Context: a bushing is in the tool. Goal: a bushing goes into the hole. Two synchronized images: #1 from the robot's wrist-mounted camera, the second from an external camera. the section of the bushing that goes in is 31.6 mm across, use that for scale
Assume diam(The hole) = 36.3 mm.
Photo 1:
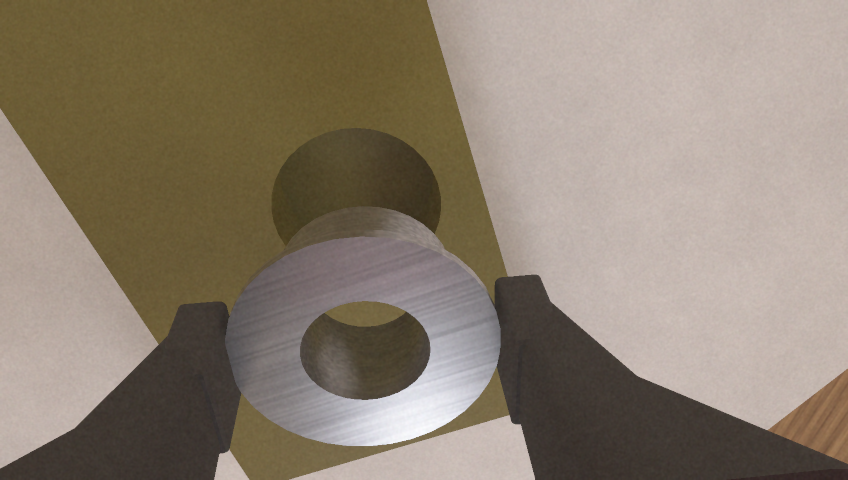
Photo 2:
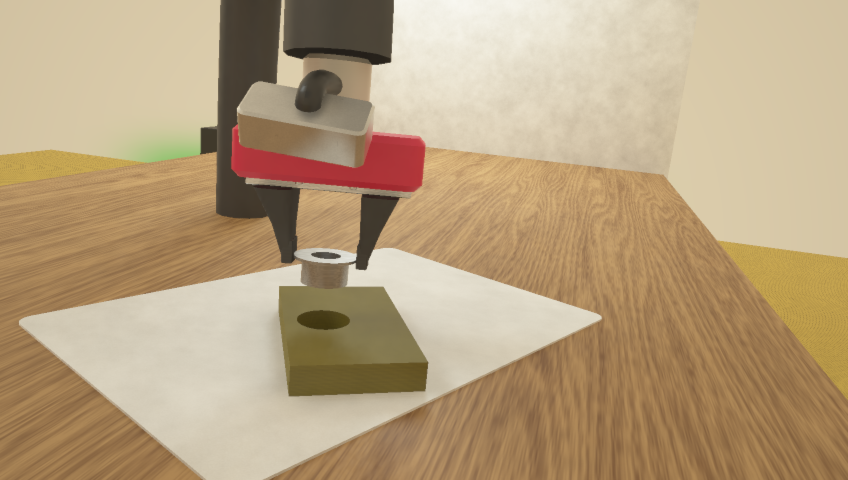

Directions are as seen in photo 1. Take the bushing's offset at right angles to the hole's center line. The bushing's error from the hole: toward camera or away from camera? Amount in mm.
Away from camera, 2 mm.
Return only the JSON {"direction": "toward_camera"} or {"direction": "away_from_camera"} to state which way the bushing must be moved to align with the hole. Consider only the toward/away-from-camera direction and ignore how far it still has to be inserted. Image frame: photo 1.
{"direction": "toward_camera"}
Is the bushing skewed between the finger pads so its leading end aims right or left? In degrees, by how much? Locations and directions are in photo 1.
right, 1°
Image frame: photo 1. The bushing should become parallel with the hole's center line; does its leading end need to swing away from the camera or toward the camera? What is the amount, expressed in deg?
away, 3°
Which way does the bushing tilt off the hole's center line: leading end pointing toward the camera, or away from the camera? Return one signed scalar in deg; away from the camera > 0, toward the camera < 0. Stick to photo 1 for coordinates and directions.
-3
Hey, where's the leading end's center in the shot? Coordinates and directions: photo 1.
(365, 282)
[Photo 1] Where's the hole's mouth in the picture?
(357, 208)
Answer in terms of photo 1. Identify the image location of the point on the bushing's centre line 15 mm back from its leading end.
(365, 337)
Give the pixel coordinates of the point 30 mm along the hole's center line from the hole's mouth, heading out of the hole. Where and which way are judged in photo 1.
(356, 285)
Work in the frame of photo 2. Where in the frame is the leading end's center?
(324, 282)
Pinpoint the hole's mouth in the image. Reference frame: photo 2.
(323, 319)
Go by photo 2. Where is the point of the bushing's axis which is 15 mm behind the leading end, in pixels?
(325, 260)
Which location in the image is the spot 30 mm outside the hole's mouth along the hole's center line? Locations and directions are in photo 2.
(325, 277)
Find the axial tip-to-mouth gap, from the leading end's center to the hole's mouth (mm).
26 mm
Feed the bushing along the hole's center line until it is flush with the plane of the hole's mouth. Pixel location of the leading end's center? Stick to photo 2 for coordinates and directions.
(322, 318)
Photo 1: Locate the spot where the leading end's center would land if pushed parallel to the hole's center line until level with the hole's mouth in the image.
(364, 217)
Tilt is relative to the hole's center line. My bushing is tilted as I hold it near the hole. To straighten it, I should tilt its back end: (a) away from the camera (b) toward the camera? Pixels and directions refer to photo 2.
b
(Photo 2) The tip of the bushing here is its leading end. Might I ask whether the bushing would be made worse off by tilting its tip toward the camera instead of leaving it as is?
Yes
